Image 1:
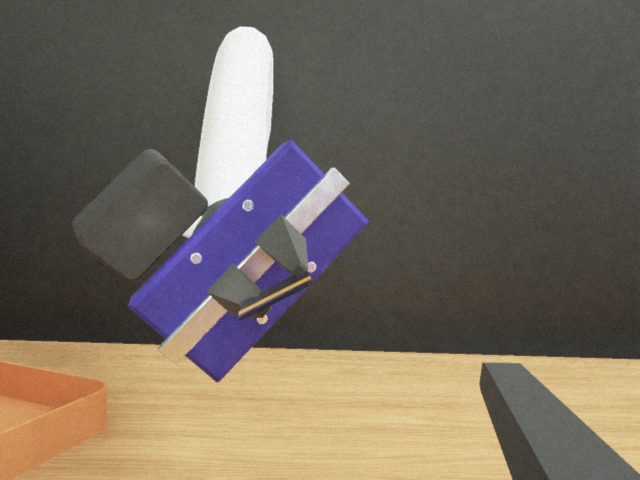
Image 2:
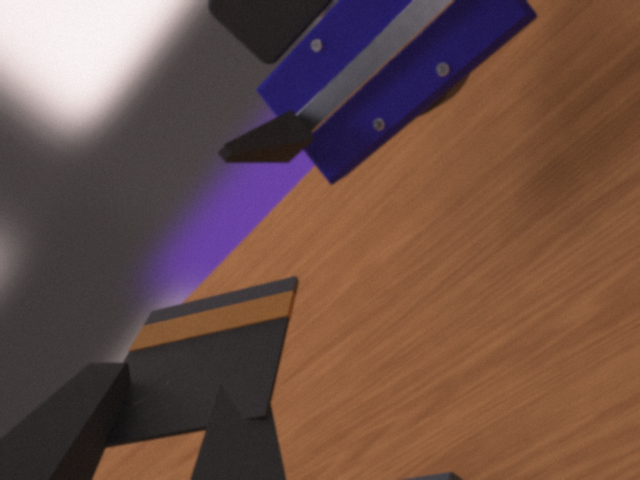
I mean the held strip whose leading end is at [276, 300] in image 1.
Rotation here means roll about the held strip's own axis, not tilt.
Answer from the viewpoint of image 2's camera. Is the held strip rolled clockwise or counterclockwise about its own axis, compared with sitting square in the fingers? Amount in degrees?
19 deg counterclockwise
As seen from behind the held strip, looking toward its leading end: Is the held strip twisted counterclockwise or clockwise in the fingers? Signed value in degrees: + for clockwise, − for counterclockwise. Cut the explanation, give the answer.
-19
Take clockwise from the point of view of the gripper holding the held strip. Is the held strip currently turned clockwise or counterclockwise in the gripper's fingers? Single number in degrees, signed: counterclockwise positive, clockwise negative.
+19
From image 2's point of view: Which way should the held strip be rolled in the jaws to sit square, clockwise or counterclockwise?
clockwise
